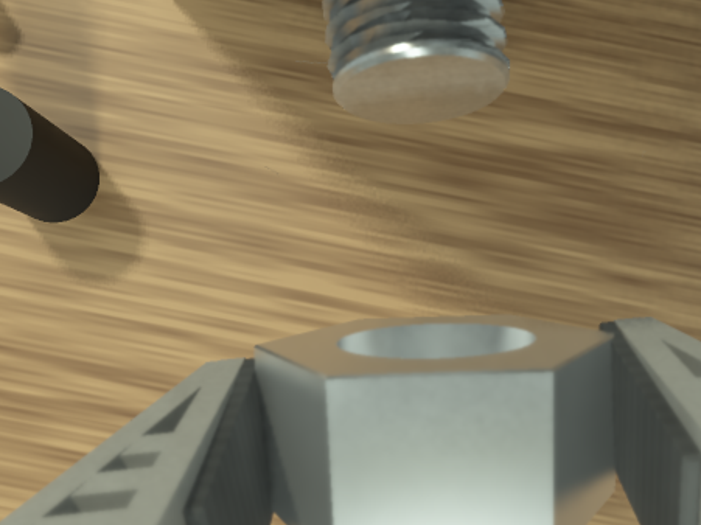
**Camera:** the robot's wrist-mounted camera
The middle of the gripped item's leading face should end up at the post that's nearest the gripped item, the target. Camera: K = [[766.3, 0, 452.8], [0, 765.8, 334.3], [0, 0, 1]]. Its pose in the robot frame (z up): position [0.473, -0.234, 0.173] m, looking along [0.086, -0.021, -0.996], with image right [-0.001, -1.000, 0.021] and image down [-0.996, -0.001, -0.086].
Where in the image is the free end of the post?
(422, 93)
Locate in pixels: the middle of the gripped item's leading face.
(436, 338)
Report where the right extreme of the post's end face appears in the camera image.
(505, 84)
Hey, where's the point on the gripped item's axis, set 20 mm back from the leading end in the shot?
(441, 494)
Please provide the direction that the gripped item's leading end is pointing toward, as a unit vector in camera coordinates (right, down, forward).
[-0.03, -0.99, -0.17]
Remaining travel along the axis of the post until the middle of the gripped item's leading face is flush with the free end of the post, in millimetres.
32 mm
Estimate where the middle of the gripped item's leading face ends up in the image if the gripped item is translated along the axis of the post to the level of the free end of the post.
(410, 83)
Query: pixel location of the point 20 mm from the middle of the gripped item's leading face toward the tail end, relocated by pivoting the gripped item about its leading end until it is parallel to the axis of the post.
(453, 503)
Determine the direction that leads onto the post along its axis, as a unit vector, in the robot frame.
[0.99, 0.10, 0.00]
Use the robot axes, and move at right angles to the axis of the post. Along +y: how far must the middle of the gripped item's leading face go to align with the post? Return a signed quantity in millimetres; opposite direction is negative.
-1
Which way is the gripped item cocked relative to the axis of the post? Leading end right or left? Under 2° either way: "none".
Right
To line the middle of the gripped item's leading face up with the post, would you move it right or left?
Right
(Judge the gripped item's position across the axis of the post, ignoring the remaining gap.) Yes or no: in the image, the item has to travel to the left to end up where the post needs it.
No
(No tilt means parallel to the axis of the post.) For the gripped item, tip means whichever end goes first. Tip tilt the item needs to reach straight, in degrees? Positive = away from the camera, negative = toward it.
+15°
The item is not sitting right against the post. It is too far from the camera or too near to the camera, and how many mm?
Too near to the camera, by 3 mm.
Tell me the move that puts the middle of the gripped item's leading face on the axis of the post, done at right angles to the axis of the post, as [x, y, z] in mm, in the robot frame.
[0.1, -1.4, -3.3]
